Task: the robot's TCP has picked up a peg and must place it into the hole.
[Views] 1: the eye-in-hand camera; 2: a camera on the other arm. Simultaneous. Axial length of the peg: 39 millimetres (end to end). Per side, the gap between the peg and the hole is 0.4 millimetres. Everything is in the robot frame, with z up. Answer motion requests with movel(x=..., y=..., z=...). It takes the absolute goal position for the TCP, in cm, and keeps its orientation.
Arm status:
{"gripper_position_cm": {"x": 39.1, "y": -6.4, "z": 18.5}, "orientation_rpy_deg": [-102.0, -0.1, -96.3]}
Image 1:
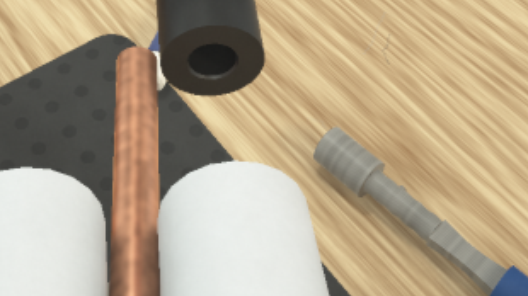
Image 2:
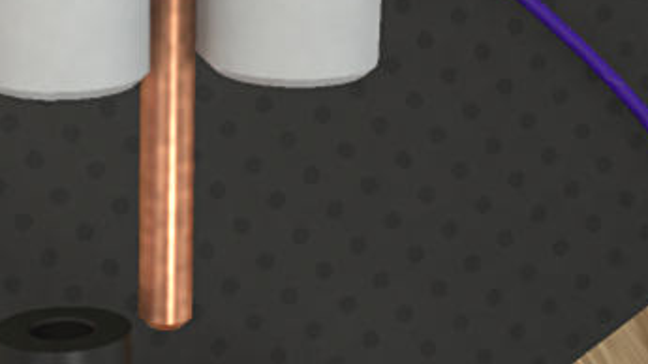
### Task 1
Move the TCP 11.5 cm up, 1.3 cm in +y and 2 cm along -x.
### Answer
movel(x=37.1, y=-5.1, z=30.0)
